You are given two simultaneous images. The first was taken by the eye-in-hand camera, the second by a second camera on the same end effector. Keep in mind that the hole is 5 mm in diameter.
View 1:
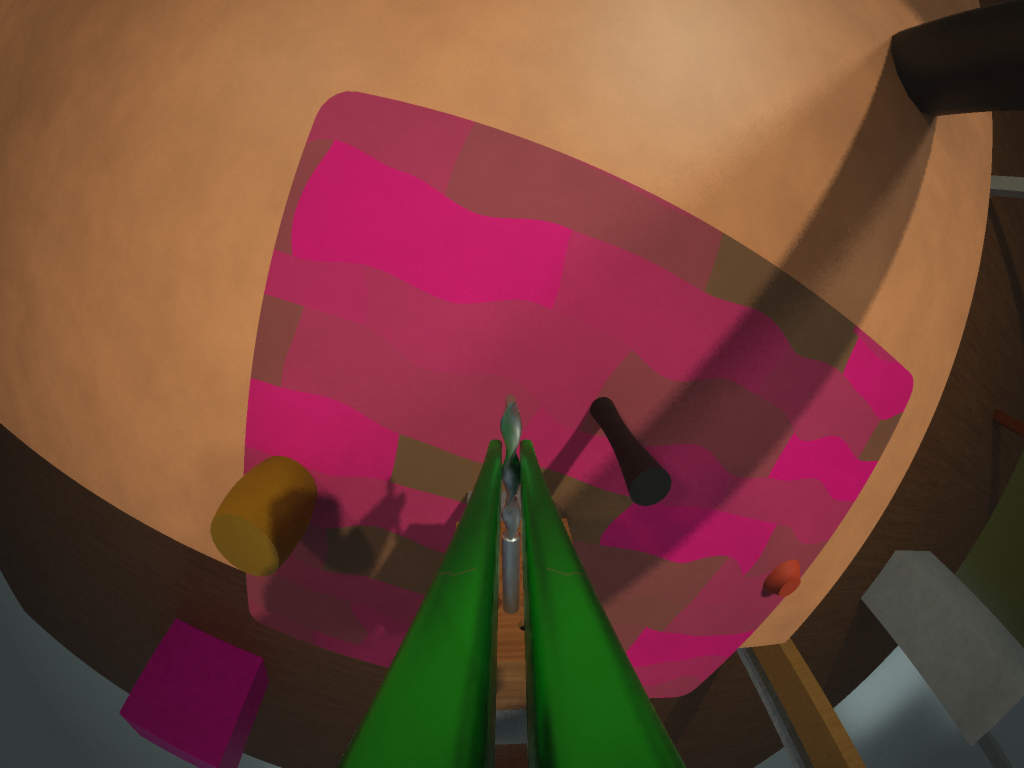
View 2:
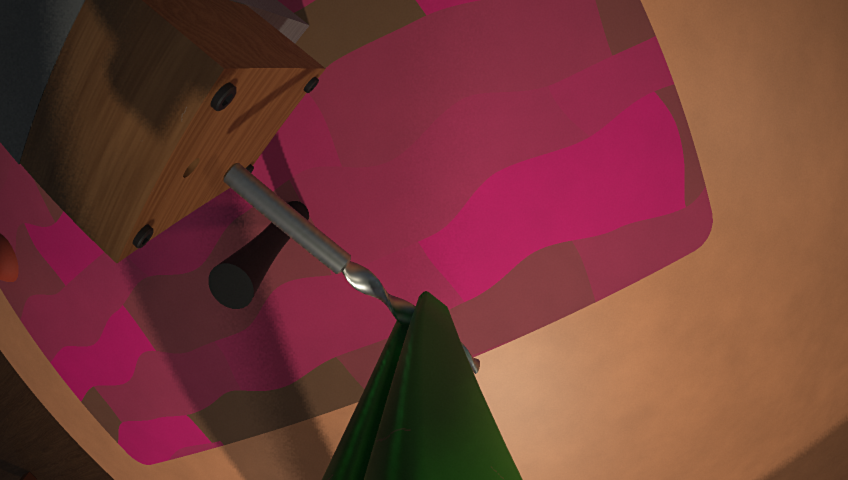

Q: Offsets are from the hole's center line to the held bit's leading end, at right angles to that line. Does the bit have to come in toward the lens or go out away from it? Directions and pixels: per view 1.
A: in

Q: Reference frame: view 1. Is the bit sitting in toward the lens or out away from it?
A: out

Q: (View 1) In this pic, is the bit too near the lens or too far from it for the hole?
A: Too far

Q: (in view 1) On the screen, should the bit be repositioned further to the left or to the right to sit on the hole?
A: It should be repositioned further to the right.

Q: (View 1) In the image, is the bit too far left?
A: Yes
